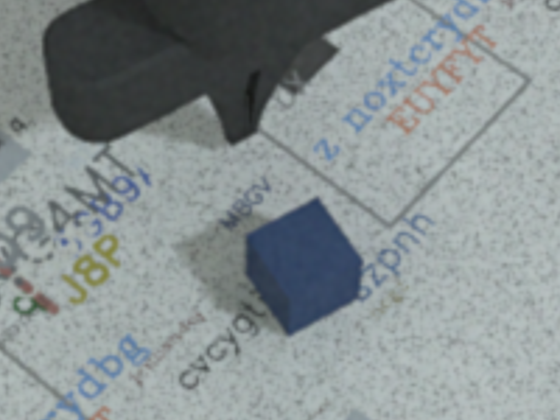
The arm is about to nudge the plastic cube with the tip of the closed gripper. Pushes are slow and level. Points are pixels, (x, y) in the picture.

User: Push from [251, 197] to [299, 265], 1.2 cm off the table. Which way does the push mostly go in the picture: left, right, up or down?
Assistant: down

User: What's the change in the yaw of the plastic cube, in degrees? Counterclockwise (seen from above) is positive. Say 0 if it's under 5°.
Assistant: 0
